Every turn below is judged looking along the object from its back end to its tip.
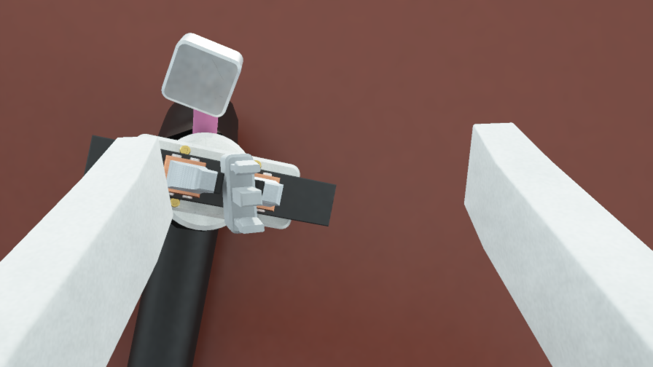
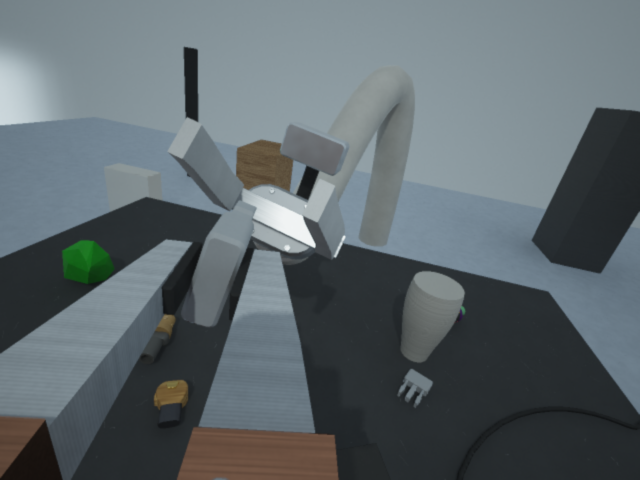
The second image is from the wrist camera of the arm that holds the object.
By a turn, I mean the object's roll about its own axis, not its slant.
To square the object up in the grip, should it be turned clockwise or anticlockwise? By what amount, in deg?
anticlockwise, 16 degrees
